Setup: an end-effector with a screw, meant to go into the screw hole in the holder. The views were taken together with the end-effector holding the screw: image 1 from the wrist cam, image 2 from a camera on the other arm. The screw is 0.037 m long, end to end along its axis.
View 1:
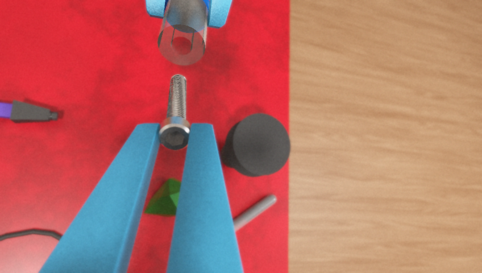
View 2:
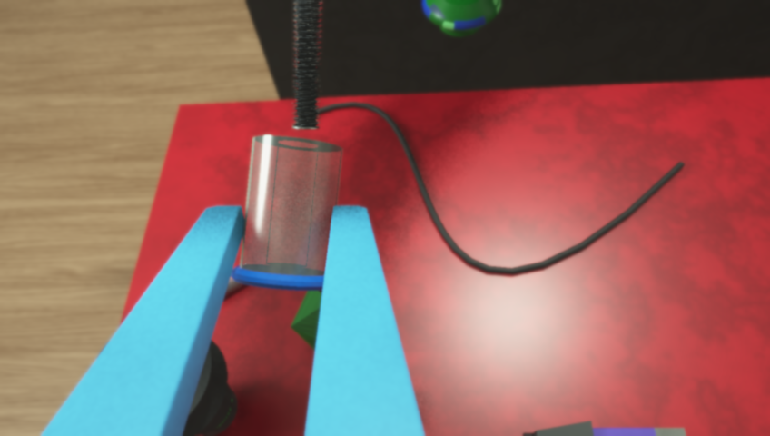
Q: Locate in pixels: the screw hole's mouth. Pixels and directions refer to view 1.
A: [181, 46]
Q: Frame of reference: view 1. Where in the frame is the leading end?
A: [178, 81]
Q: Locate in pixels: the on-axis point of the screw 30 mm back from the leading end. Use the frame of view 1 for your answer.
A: [175, 125]
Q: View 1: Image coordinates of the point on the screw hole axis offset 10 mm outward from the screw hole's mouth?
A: [178, 63]
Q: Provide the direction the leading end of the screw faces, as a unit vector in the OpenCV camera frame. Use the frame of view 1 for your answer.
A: [-0.13, -0.57, 0.81]
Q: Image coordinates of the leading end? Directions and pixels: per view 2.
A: [305, 128]
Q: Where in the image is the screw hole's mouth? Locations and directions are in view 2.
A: [298, 144]
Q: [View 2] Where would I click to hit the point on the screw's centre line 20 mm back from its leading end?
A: [307, 28]
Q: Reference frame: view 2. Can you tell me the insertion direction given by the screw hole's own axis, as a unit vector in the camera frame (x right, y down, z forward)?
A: [-0.10, 1.00, -0.02]
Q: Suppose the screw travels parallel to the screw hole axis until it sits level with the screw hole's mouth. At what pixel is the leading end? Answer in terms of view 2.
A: [303, 152]
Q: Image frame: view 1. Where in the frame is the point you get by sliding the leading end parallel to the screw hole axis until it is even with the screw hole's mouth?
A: [179, 72]
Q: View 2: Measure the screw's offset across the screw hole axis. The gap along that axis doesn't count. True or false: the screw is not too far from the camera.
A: False
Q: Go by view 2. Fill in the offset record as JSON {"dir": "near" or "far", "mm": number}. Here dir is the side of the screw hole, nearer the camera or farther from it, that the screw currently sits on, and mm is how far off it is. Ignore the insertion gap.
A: {"dir": "far", "mm": 12}
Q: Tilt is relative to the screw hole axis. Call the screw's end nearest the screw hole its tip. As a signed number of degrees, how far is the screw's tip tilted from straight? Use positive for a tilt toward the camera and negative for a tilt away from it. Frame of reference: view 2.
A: -14°
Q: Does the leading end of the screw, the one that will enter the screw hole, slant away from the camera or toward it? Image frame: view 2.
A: away
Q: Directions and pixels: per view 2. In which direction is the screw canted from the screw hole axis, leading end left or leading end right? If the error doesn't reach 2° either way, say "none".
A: right
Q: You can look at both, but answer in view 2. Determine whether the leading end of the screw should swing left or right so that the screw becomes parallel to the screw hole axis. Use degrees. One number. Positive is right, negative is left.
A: -5
